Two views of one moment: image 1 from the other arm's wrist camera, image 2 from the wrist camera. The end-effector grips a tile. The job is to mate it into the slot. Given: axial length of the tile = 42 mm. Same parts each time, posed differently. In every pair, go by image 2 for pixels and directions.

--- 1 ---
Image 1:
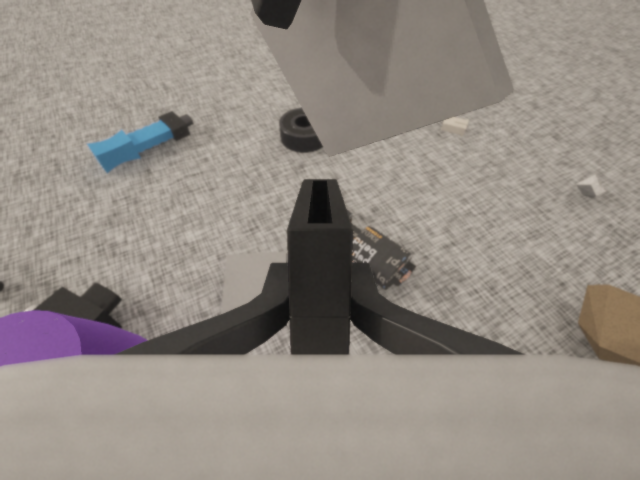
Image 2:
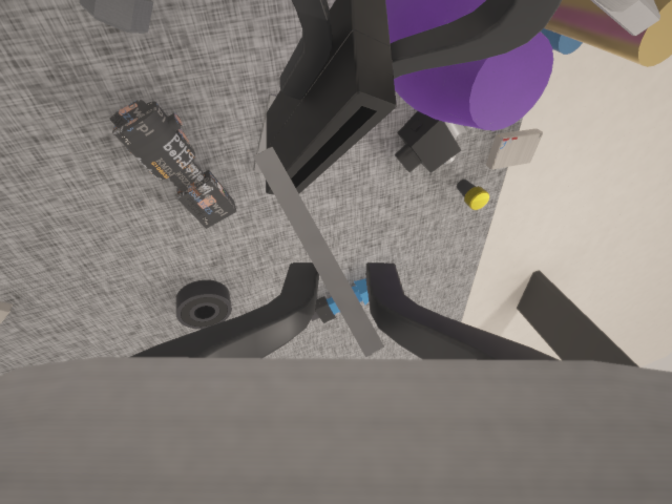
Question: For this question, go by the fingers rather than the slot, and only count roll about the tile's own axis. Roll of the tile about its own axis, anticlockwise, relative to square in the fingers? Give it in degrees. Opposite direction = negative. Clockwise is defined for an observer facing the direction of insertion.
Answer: -4
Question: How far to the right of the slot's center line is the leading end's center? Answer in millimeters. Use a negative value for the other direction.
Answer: -11.3
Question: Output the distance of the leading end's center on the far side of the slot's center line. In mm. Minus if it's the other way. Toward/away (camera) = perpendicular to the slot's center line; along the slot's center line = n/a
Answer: -15.5
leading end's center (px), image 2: (278, 184)
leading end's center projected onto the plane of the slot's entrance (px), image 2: (278, 130)
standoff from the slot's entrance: 15.9 mm

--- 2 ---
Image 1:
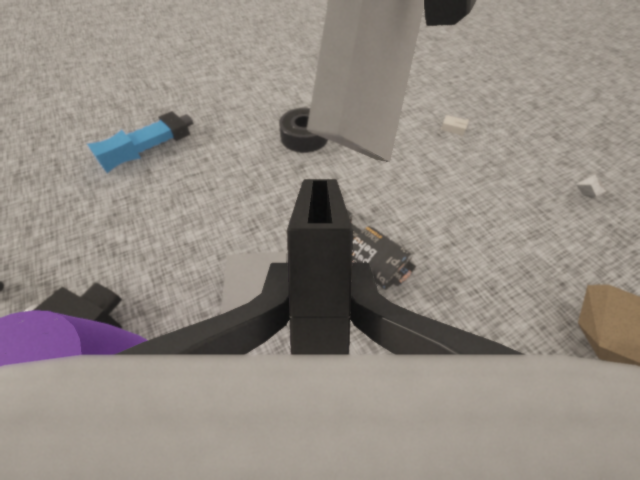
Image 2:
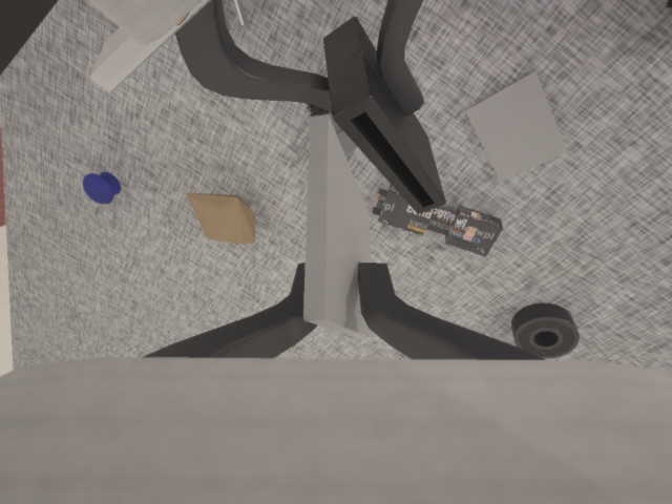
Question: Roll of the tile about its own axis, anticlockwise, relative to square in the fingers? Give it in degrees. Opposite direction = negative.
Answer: +13
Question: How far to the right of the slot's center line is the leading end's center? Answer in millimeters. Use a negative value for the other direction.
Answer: -15.9
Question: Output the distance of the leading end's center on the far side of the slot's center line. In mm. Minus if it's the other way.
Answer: -17.2
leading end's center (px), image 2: (347, 177)
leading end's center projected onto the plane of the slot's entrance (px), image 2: (342, 143)
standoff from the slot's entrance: 12.7 mm

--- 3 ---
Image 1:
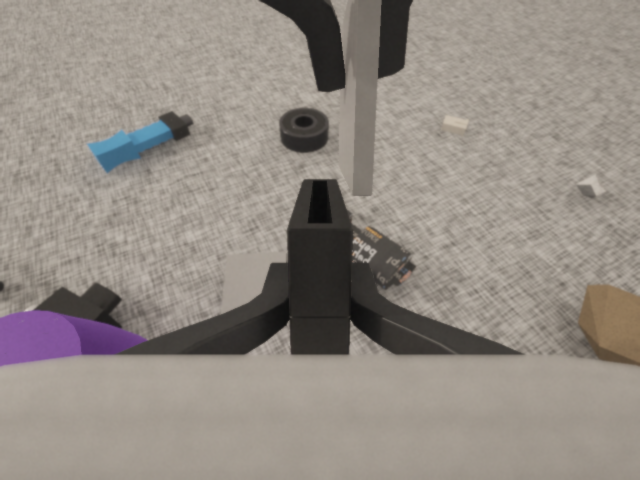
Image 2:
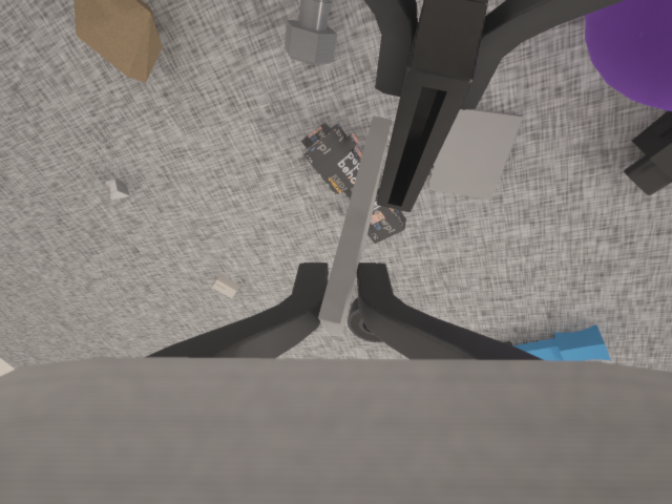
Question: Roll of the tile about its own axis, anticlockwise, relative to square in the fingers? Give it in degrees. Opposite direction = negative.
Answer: 0
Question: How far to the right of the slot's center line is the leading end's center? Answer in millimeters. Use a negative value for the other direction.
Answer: -8.6
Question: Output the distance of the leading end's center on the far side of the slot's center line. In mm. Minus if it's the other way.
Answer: +5.1
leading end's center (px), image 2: (372, 179)
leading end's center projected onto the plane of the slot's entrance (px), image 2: (375, 166)
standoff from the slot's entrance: 4.1 mm

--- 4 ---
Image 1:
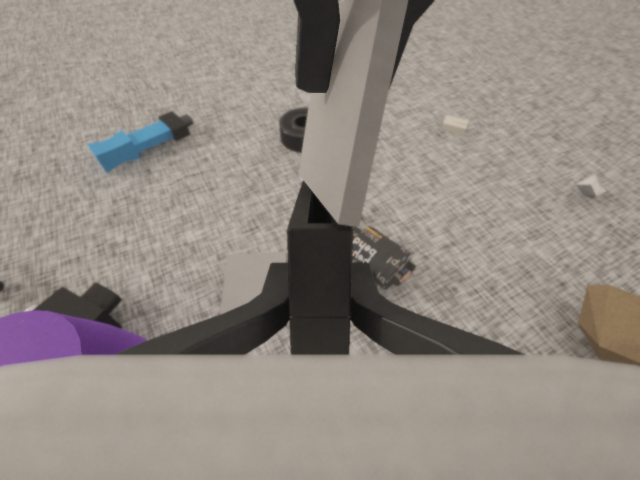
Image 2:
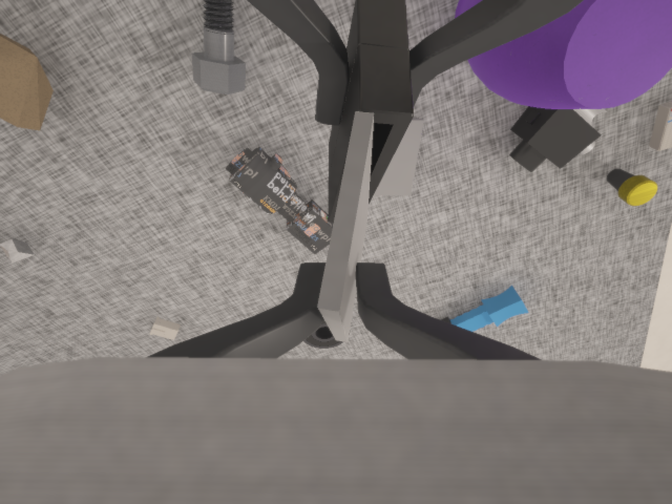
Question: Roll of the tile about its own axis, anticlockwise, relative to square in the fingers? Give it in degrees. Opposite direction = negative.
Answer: +2
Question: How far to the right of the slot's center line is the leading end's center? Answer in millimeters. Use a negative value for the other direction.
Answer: +1.0
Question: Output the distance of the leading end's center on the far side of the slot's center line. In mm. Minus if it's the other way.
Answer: -5.1
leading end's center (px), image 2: (362, 179)
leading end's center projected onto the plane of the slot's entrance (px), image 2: (362, 174)
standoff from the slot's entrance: 1.6 mm

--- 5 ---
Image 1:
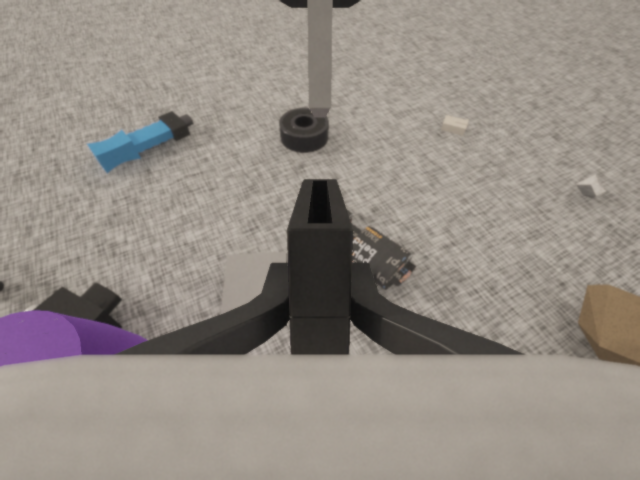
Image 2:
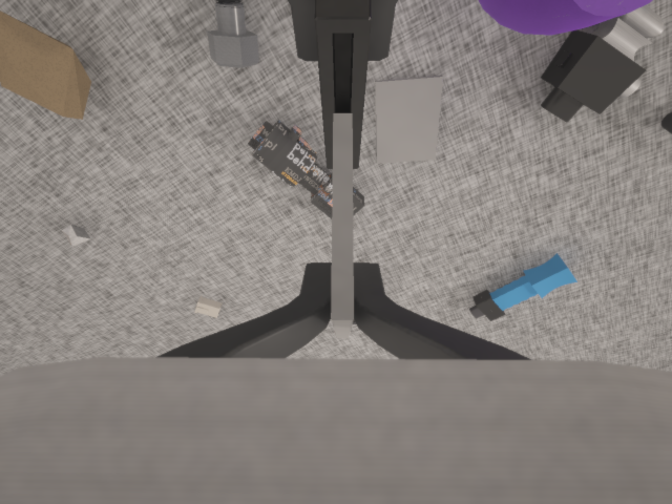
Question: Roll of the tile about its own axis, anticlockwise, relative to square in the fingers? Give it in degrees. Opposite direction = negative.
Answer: 0
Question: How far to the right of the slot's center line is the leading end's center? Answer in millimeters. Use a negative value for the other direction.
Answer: 0.0
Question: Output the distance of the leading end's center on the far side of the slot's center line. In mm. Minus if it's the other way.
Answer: 0.0
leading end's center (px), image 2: (342, 177)
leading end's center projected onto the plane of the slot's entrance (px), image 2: (342, 115)
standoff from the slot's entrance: 20.5 mm

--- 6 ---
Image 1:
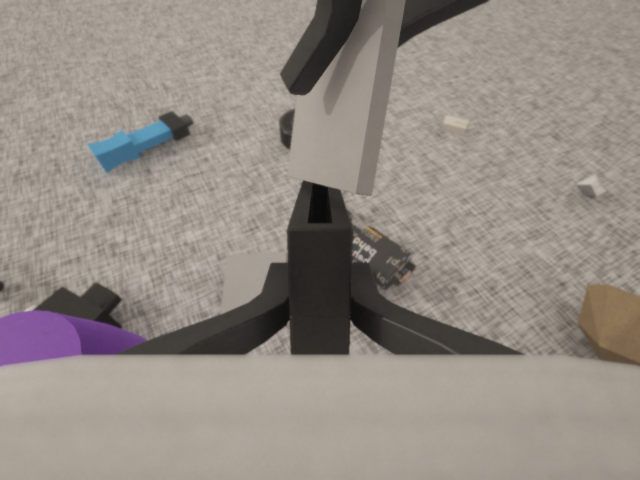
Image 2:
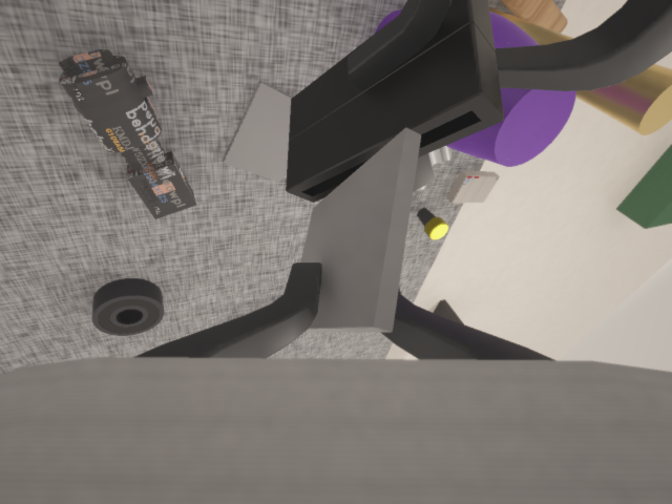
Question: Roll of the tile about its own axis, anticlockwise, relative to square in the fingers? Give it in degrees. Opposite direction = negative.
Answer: -26
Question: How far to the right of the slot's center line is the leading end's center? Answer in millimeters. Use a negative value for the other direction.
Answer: -5.6
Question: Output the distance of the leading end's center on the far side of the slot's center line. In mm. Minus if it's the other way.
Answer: +5.1
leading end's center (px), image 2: (354, 179)
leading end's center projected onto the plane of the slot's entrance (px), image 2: (354, 172)
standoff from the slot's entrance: 2.0 mm
